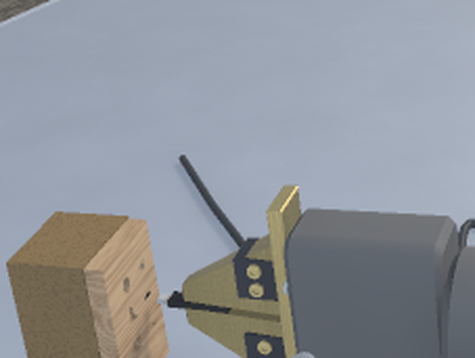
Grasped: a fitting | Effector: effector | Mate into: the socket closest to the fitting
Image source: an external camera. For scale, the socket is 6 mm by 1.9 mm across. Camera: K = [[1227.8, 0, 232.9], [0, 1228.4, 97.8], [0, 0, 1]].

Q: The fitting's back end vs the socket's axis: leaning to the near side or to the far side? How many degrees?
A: Hard to tell from this view: somewhere between 26 deg to the near side and 12 deg to the far side. A closer look or another angle would help.

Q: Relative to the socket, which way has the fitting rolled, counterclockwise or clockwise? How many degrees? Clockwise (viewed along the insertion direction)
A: Can't tell exactly from this view: probably between 27 deg clockwise and 40 deg counterclockwise. I'd look again from closer, or from another side.

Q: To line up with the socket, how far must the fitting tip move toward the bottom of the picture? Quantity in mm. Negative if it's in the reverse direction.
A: -0.7

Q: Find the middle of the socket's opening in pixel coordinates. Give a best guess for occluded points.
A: (147, 295)

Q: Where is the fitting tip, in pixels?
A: (159, 298)

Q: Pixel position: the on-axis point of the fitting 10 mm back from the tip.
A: (182, 300)

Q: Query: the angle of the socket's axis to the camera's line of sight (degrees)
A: 65 deg

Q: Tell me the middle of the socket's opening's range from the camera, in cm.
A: 49.9 cm

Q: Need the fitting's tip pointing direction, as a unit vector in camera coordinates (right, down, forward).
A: [-0.93, -0.04, 0.36]

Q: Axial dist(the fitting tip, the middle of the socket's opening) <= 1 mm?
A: No

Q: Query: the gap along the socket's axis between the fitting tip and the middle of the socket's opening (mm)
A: 4.9 mm

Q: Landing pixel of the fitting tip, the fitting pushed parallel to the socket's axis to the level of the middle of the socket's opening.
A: (148, 297)

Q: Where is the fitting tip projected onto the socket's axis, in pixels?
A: (158, 296)

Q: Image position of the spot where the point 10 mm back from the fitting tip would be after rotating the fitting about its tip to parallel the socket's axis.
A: (182, 300)
